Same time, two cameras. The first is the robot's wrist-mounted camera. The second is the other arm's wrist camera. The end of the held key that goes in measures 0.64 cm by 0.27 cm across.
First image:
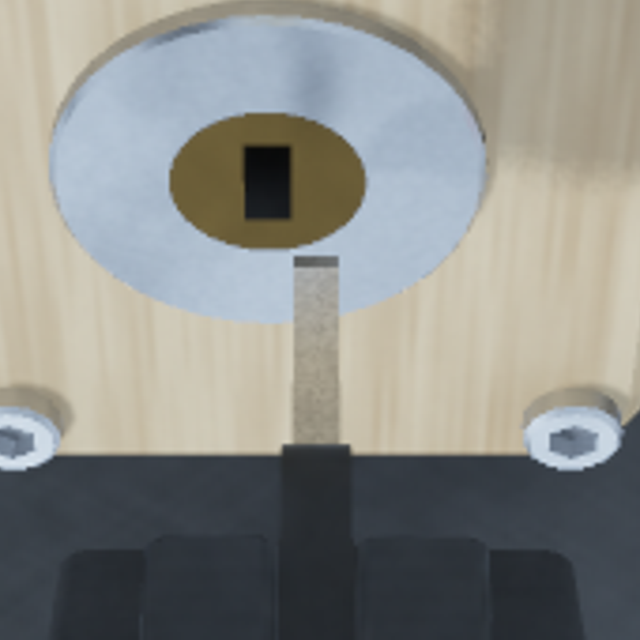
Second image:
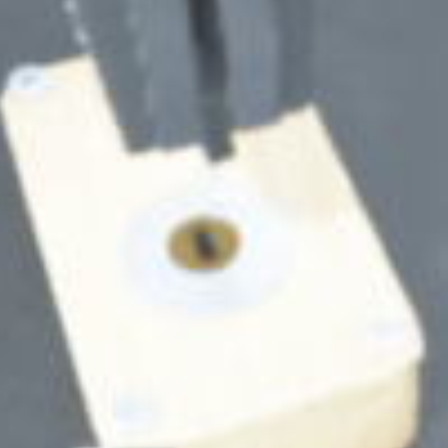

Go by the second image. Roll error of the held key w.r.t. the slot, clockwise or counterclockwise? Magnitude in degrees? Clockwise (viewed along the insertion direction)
0°
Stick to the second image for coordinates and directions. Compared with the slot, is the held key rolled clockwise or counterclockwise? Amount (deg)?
0°
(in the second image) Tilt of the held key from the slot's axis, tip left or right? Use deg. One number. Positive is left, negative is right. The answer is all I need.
0
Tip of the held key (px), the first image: (316, 266)
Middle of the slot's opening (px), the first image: (267, 183)
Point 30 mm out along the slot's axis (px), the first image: (260, 578)
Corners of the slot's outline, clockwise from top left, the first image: (242, 145), (291, 145), (292, 220), (244, 220)
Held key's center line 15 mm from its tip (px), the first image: (316, 462)
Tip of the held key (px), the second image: (218, 211)
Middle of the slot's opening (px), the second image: (204, 244)
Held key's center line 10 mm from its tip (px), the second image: (212, 169)
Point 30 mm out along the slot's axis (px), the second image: (181, 113)
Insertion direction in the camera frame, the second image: [-0.02, 0.59, 0.81]
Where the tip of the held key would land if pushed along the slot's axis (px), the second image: (222, 239)
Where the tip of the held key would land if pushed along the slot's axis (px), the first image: (316, 184)
